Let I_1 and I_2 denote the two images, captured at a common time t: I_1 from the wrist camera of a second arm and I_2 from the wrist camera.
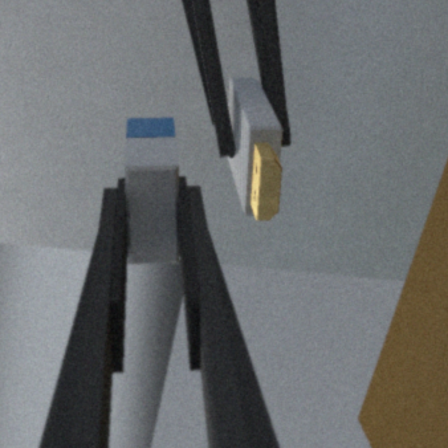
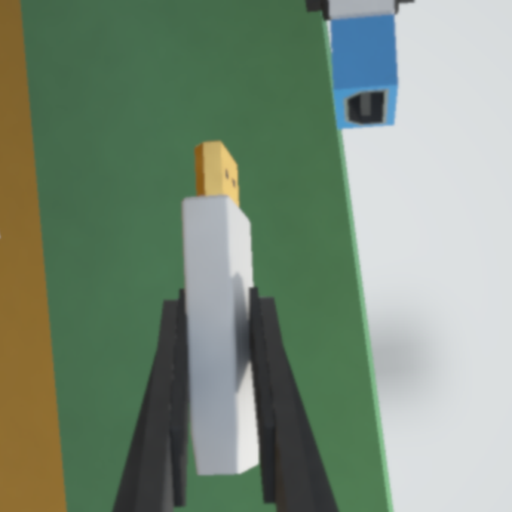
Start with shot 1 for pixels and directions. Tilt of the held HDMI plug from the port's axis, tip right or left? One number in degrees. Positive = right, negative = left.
1
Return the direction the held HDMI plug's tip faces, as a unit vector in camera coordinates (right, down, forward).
[0.05, 0.43, -0.90]
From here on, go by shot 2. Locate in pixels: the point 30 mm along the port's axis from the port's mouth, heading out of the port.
[376, 312]
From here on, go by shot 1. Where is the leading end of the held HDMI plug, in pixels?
[269, 190]
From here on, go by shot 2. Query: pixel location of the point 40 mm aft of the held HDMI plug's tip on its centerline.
[226, 407]
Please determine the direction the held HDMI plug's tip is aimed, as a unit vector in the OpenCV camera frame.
[-0.05, -0.99, 0.10]
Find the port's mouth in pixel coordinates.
[365, 108]
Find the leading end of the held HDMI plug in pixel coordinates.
[215, 153]
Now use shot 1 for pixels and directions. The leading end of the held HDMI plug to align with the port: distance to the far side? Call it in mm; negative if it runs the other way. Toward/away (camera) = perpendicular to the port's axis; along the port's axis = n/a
-12
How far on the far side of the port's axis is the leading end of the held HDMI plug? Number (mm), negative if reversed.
12
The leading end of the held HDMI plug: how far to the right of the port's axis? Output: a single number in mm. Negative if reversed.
22
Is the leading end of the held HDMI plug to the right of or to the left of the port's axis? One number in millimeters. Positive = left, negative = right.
-22
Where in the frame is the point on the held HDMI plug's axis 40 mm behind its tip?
[244, 124]
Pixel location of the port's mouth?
[151, 162]
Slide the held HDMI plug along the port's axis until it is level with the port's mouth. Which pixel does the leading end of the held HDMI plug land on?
[271, 196]
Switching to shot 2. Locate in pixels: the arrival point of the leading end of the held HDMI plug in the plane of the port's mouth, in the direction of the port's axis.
[214, 136]
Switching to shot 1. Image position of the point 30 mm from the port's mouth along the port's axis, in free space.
[150, 112]
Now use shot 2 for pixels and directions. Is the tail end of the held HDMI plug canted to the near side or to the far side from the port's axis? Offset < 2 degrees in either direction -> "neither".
neither
